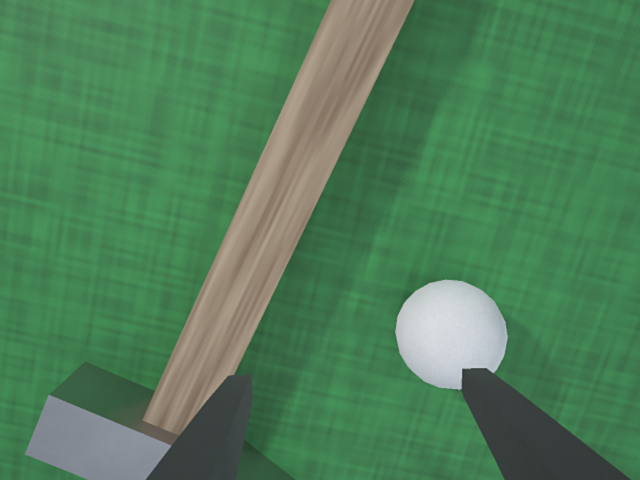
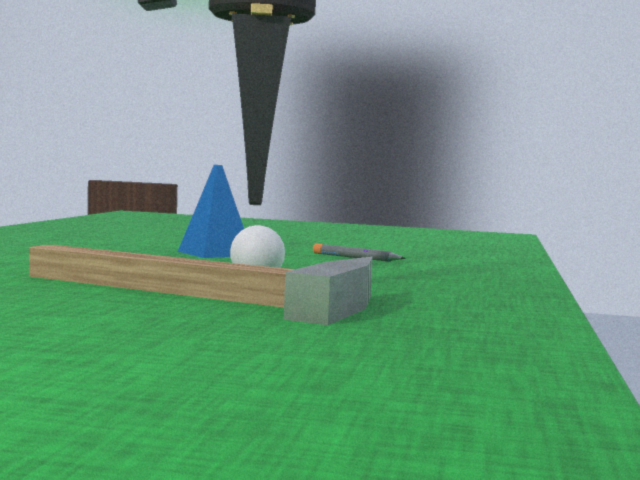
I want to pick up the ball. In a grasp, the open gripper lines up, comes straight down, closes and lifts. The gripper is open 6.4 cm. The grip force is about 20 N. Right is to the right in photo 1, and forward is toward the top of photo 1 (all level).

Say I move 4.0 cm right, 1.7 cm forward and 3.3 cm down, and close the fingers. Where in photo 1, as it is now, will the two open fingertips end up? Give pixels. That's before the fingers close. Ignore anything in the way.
(370, 296) and (543, 291)

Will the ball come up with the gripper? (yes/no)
no

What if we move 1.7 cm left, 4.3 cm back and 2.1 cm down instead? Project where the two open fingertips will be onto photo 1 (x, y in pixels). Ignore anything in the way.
(218, 464) and (391, 459)

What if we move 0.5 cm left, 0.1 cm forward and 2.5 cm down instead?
(246, 348) and (425, 343)
